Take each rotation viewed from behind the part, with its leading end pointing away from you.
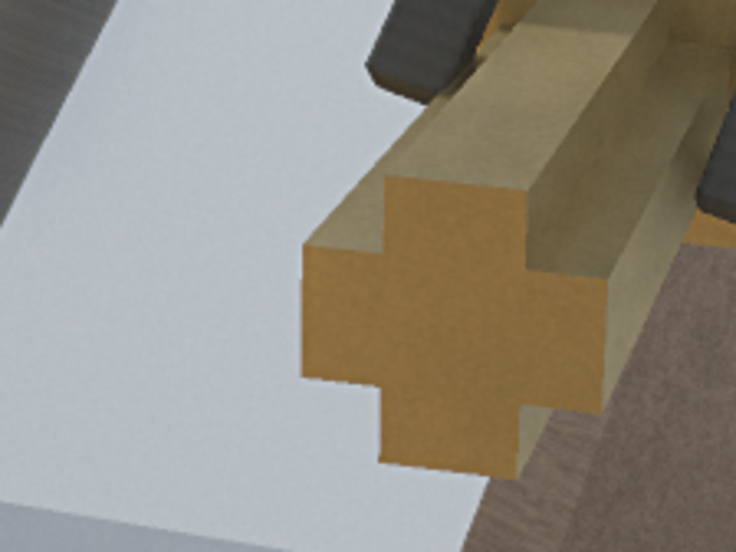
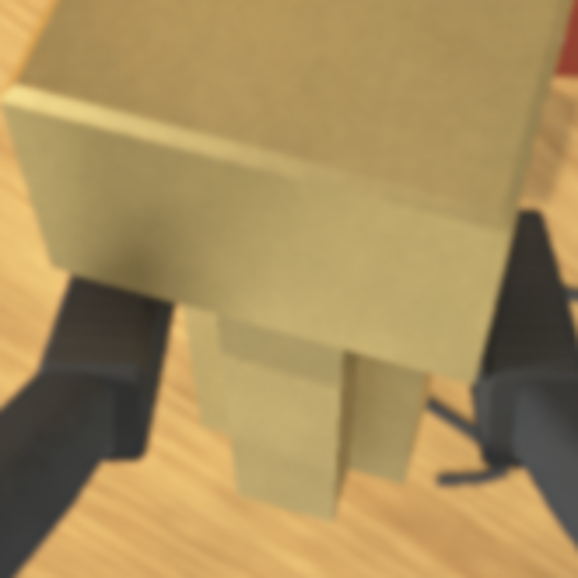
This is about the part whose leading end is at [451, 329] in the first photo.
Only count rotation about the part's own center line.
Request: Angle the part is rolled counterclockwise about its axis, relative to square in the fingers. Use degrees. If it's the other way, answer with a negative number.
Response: -16

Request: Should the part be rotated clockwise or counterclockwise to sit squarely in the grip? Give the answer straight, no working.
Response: Counterclockwise
